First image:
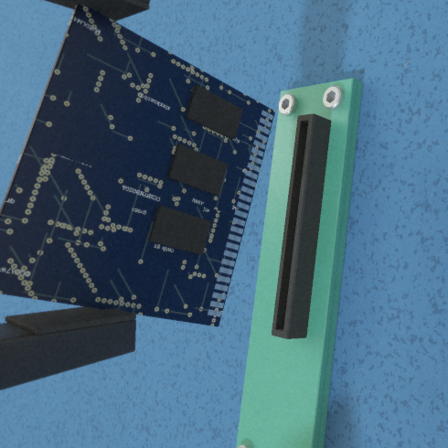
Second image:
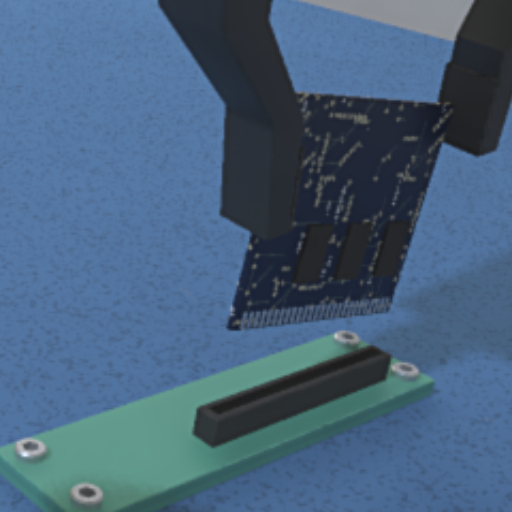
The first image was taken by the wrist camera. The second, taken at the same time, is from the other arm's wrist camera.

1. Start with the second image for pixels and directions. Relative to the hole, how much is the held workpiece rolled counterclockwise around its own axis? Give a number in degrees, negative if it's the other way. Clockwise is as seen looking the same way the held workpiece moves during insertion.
-0.7
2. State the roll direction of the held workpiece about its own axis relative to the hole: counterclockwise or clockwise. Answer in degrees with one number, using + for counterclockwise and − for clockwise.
-0.7
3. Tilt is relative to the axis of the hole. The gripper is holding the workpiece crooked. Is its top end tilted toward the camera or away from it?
away
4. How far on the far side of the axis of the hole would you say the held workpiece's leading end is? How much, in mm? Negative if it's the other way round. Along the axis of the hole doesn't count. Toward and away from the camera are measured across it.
0.7
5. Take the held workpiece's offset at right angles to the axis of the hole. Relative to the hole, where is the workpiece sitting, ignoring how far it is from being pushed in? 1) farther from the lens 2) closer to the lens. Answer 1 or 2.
1
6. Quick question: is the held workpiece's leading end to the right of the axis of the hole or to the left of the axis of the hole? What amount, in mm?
0.3 mm left
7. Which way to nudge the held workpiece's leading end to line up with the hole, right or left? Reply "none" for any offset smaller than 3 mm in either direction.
none
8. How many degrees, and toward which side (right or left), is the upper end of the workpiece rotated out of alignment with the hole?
3.1° to the right
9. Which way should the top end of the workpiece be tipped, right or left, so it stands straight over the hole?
It should be tipped left.
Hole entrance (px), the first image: (292, 223)
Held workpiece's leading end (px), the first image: (246, 214)
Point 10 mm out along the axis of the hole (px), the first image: (263, 218)
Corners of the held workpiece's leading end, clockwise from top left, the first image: (271, 114), (275, 114), (220, 323), (216, 322)
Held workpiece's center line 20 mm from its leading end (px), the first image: (174, 188)
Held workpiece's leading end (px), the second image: (312, 320)
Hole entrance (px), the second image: (300, 379)
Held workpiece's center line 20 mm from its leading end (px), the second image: (337, 234)
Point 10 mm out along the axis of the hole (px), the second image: (309, 340)
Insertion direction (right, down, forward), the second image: [-0.10, 0.86, 0.49]
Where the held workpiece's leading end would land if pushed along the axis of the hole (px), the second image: (299, 377)
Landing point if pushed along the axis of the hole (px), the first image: (290, 221)
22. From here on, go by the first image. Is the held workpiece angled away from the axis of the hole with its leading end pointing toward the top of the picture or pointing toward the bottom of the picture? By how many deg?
8.3 degrees down
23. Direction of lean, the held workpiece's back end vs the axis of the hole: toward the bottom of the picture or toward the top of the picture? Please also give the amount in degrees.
8.3 degrees up
